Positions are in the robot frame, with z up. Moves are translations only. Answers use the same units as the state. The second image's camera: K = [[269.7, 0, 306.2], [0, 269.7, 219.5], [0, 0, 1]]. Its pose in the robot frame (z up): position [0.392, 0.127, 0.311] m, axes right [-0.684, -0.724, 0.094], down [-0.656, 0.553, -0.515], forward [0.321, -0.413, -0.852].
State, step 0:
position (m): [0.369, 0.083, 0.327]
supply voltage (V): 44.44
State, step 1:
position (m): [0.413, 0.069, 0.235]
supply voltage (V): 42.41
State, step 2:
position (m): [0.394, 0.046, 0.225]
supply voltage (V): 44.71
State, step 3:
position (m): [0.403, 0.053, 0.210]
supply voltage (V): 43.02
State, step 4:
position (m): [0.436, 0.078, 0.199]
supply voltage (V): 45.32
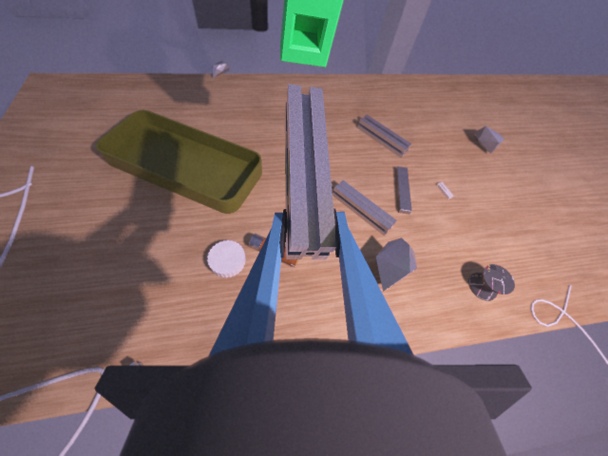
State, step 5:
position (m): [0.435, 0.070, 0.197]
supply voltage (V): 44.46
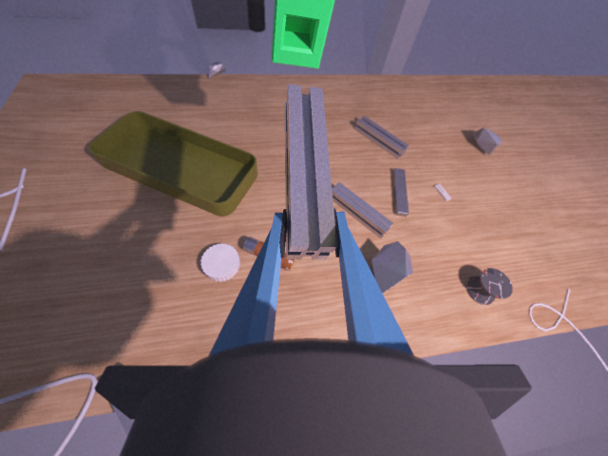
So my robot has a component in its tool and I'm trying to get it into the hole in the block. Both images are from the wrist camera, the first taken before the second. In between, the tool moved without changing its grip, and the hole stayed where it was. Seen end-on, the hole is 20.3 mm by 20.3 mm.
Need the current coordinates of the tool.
[0.435, 0.070, 0.197]
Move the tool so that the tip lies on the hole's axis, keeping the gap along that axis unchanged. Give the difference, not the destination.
[0.000, 0.000, 0.000]
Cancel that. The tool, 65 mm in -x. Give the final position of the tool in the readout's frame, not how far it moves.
[0.370, 0.070, 0.197]
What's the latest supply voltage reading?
44.46 V
